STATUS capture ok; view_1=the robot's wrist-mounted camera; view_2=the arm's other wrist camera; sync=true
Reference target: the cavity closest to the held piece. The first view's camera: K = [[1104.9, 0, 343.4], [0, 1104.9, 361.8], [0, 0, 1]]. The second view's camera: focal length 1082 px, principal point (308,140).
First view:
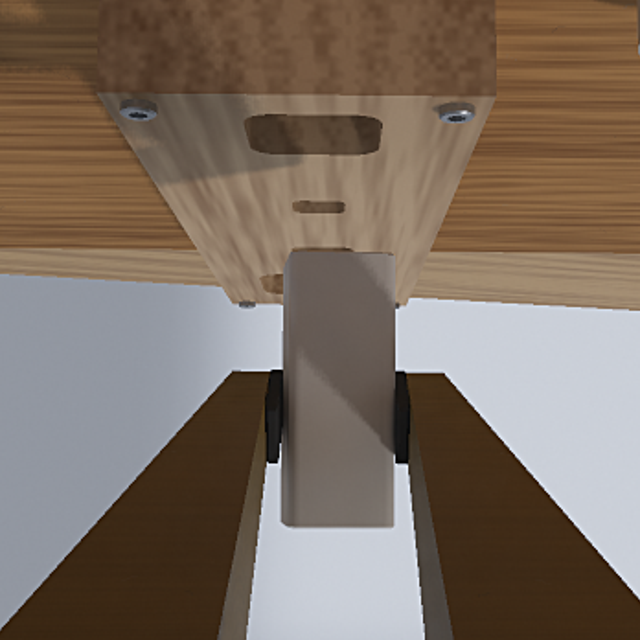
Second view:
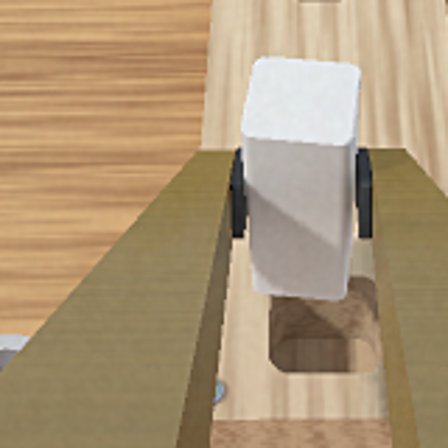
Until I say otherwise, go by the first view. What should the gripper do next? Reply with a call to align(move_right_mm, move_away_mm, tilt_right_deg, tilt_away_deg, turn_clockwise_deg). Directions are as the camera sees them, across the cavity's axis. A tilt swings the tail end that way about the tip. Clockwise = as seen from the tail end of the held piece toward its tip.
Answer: align(-4.4, -1.1, 0, 0, -7)

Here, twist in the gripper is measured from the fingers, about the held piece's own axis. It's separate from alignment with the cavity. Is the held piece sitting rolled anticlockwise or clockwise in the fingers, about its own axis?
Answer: clockwise

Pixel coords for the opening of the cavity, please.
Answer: (313,135)

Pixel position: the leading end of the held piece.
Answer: (337,260)

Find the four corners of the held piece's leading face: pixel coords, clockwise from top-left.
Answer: (290,248), (397,252), (380,271), (282,268)

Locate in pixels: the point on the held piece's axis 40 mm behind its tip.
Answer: (335,495)

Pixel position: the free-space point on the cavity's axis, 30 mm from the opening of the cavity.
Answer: (311,308)

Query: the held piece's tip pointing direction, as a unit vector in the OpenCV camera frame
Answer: [0.01, -1.00, 0.09]

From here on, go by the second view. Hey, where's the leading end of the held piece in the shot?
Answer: (303,258)

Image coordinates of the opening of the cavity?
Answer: (325,322)

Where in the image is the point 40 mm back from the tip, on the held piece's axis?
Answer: (302,119)

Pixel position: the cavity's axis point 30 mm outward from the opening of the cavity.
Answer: (327,237)

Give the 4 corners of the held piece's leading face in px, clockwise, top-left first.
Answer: (264,217), (354,225), (345,303), (250,293)

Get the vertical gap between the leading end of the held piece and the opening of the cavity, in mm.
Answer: 22 mm

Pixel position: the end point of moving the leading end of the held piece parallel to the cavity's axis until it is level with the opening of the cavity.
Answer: (304,317)

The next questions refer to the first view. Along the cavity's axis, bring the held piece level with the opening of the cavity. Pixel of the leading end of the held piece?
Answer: (338,138)
